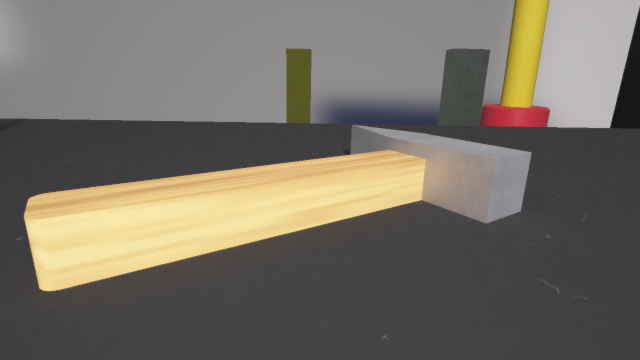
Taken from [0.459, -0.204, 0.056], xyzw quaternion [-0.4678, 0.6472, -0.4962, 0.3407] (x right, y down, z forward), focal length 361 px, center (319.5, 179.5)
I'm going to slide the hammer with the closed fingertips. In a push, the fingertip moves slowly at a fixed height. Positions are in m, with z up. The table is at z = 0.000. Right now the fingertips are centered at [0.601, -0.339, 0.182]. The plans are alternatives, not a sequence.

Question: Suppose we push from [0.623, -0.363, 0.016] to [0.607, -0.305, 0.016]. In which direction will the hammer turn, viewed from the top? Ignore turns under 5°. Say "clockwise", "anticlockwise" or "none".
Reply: none

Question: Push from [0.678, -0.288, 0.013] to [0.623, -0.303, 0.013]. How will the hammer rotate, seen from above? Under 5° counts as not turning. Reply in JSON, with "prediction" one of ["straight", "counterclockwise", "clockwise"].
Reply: {"prediction": "clockwise"}

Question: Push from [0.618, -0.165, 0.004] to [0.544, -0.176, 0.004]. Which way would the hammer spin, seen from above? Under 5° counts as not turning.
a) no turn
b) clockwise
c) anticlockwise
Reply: c

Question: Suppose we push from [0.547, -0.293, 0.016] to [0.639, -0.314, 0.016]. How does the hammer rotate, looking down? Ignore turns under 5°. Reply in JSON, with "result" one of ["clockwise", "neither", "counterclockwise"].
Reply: {"result": "clockwise"}

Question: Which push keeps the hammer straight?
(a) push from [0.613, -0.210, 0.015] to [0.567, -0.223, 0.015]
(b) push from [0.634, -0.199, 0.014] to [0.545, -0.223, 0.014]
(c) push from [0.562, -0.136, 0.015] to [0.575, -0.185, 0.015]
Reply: (c)

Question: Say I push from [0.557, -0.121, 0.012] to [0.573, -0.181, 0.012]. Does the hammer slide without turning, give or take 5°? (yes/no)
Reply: yes
